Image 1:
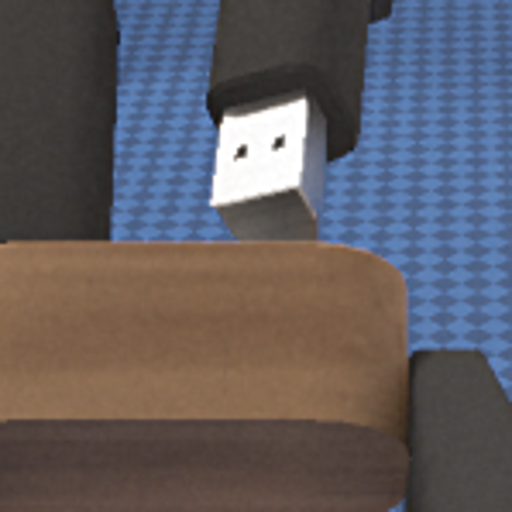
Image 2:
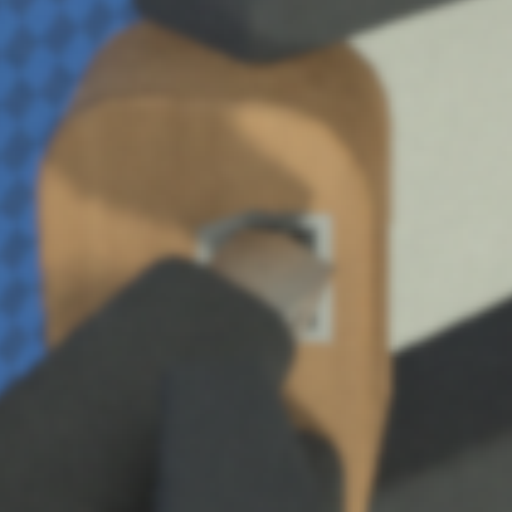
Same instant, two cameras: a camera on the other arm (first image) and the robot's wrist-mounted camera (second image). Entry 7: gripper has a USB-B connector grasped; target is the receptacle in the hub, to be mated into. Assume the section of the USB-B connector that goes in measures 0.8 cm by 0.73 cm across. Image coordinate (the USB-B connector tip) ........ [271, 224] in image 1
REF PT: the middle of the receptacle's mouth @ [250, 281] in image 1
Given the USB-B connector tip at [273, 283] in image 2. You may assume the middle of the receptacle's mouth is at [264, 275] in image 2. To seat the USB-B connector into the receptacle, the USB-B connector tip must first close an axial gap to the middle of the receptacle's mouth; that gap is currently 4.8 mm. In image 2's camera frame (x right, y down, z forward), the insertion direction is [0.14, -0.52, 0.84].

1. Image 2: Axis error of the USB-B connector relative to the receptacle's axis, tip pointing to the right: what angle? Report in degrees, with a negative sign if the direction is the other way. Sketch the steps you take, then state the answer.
Tip at [273, 283]
30 mm back along its center line: [89, 460]
If it were straight, that would be at [206, 504]
The difference has a component of 124.6 px to the left
At about 16.13 px/mm, that's 124.6 / 16.13 = 7.7 mm
Its rear end leans asin(7.7 / 30) = 15° that way, so its tip points to the right
=> 15
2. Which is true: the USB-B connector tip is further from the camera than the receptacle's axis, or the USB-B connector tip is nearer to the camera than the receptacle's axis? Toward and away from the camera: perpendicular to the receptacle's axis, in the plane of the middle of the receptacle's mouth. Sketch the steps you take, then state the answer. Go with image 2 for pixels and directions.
Image 2: tip at [273, 283], receptacle at [264, 275]
Image 1: tip at [271, 224], receptacle at [250, 281]
Let g be the gap along the axis, d the offset away from image 2's camera, and s the offset to the right in image 2
s ≈ 0.7 mm
In image 2 it looks 0.4 mm out along the axis: 0.47 g + 0.88 d = 0.4
In image 1 it looks 4.9 mm out along the axis: 0.89 g - 0.14 d + 0.43 s = 4.9
Solving: g = 4.8 mm, d = -2.1 mm
=> Nearer
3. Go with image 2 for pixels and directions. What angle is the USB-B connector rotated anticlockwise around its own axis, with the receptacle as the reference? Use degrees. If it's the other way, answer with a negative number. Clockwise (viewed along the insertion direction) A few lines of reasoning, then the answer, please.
Across its tip, its midline runs from [229, 258] to [317, 309]
Matched to the receptacle, that would run from [225, 275] to [321, 292]
So it's rolled about 23° clockwise
=> -23
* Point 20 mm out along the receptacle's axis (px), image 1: [252, 79]
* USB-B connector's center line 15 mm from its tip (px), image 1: [285, 101]
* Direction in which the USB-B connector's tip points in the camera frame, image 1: [-0.07, 0.81, -0.58]
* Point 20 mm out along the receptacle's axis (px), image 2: [222, 411]
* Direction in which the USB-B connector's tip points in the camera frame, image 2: [0.38, -0.43, 0.82]
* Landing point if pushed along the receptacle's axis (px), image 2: [282, 253]
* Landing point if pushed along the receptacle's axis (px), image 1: [271, 274]
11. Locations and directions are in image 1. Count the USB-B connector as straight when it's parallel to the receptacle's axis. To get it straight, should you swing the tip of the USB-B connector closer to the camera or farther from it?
farther
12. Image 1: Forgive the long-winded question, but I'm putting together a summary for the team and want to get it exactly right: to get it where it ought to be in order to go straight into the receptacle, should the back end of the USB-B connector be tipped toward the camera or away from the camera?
Toward
